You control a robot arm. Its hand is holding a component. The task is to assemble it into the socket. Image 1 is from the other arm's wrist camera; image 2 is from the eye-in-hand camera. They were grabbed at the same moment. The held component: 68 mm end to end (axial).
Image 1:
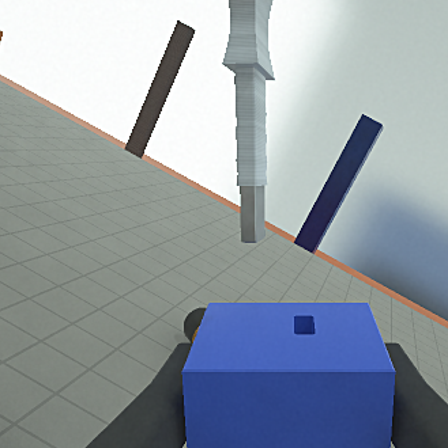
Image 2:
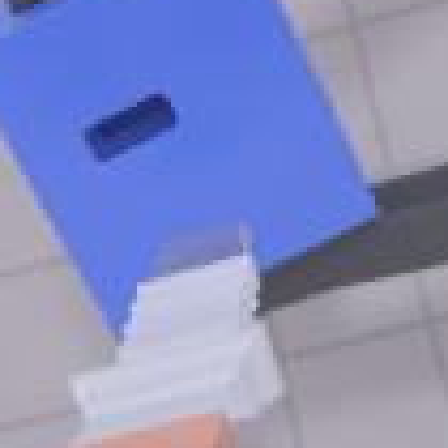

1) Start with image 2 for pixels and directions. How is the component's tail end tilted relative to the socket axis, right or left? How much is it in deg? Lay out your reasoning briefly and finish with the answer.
Tip at (208, 245)
30 mm back along its center line: (176, 383)
If it were straight, that would be at (220, 361)
The difference has a component of 44.4 px left
At about 12.13 px/mm, that's 44.4 / 12.13 = 3.7 mm
Its tail end leans asin(3.7 / 30) = 7° that way, so its tip points right
So: 7° left
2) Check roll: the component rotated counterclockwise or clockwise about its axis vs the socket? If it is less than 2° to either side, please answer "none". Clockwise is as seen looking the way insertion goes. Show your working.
Across its tip, its midline runs from (168, 256) to (248, 233)
Matched to the socket, that would run from (170, 261) to (245, 228)
So it's rolled about 8° clockwise
So: Clockwise
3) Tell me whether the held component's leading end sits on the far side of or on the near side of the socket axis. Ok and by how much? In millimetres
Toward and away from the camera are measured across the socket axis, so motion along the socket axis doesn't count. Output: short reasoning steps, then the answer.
Image 2: tip at (208, 245), socket at (130, 127)
Image 1: tip at (253, 240), socket at (304, 324)
Let g be the gap along the axis, d the offset away from image 2's camera, and s the offset to the right in image 2
s ≈ 7.4 mm
In image 2 it looks 11.3 mm out along the axis: 0.25 g + 0.96 d - 0.08 s = 11.3
In image 1 it looks 15.8 mm out along the axis: 0.92 g + 0.16 d - 0.36 s = 15.8
Solving: g = 18.8 mm, d = 7.5 mm
So: 7.5 mm to the far side
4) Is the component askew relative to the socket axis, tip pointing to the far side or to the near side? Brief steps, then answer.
Tip at (208, 245)
30 mm back along its center line: (176, 383)
If it were straight, that would be at (220, 361)
The difference has a component of 21.3 px to the far side
At about 11.2 px/mm, that's 21.3 / 11.2 = 1.9 mm
Its tail end leans asin(1.9 / 30) = 4° that way, so its tip points to the near side
So: Near side
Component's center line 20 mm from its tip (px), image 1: (251, 131)
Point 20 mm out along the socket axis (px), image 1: (305, 229)
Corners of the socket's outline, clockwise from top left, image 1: (293, 315), (313, 315), (315, 334), (294, 334)
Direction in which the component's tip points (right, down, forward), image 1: [0.01, 0.99, 0.17]
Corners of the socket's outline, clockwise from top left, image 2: (80, 131), (163, 89), (181, 123), (99, 165)
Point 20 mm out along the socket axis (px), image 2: (129, 180)
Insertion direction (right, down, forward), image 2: [-0.01, -0.34, 0.94]
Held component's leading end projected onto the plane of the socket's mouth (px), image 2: (202, 189)
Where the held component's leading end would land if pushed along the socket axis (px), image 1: (255, 331)
